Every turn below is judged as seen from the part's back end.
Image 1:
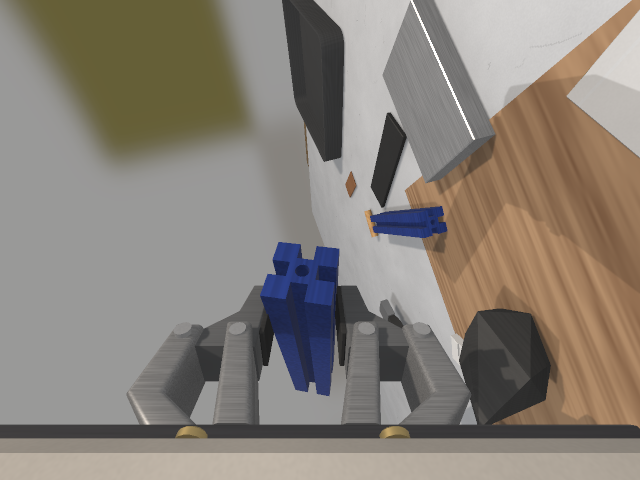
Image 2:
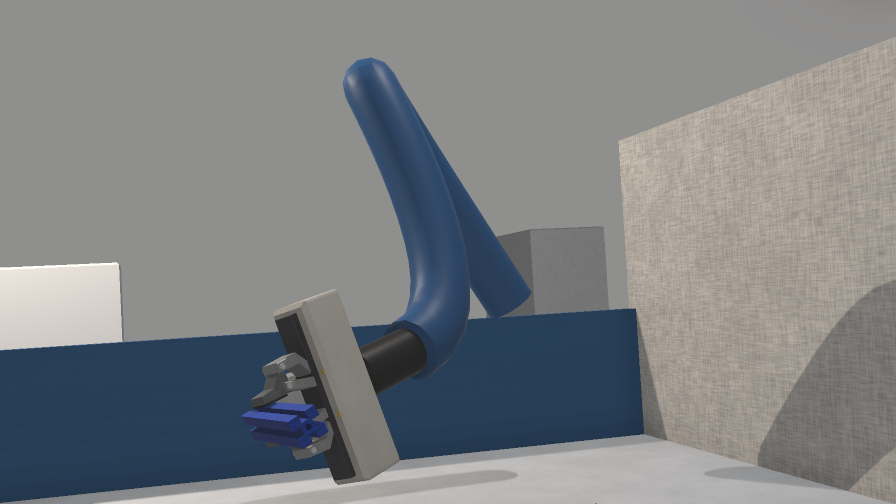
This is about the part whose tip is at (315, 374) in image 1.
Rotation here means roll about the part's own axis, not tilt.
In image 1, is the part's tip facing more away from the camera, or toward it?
Away
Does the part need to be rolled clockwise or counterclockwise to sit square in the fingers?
Counterclockwise
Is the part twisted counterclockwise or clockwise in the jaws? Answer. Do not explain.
Clockwise
